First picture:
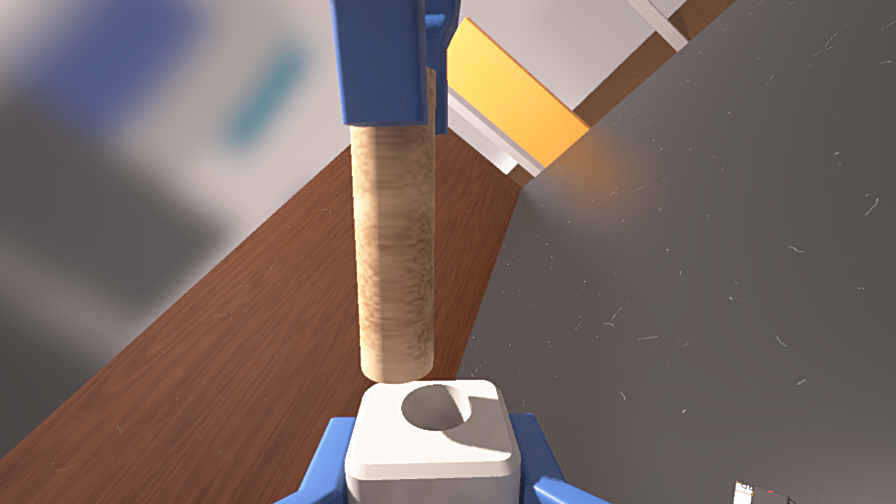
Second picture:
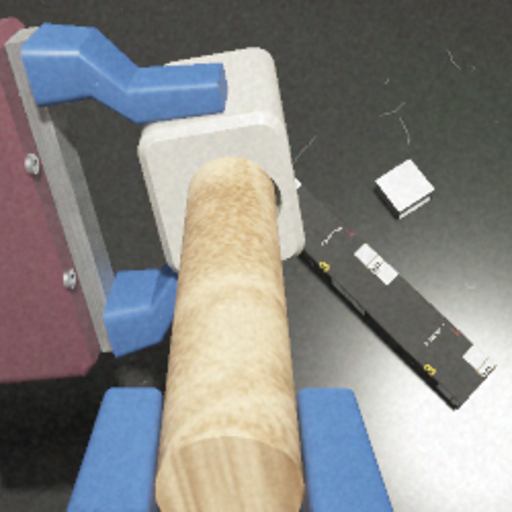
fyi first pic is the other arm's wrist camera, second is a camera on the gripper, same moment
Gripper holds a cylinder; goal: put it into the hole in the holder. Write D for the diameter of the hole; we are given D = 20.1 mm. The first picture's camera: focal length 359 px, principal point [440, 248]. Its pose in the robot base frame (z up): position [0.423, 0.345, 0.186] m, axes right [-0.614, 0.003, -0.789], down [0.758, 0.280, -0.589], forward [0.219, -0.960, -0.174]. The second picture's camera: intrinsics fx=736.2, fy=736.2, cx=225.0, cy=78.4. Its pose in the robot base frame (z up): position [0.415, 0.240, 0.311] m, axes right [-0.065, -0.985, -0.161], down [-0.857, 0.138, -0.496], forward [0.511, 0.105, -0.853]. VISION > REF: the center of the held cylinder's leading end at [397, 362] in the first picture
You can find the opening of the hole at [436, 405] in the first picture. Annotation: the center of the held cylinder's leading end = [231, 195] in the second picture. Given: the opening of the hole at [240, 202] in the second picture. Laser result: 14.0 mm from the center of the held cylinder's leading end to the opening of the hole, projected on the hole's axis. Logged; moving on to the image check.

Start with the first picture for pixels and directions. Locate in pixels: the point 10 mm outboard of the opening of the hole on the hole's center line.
[436, 374]
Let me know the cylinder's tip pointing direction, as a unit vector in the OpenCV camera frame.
[-0.01, 0.97, 0.25]
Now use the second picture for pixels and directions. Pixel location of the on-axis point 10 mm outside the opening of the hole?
[241, 225]
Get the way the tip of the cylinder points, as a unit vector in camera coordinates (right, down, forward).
[0.01, -0.38, 0.93]
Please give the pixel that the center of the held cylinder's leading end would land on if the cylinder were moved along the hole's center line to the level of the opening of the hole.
[231, 165]
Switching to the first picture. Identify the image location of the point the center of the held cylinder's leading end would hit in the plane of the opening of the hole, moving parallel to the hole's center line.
[399, 407]
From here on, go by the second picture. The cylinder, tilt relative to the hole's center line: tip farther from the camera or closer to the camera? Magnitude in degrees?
Closer, 1°
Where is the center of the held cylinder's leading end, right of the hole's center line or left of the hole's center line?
Left
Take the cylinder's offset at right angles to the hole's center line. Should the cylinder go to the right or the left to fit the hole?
It should go to the right.
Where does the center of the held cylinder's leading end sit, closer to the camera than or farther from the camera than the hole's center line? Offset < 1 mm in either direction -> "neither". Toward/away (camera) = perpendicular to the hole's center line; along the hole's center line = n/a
Closer
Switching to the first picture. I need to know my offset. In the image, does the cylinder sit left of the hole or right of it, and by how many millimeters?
Left of it, 10.5 mm
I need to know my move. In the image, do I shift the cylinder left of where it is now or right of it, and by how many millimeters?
Right of it, 10.5 mm
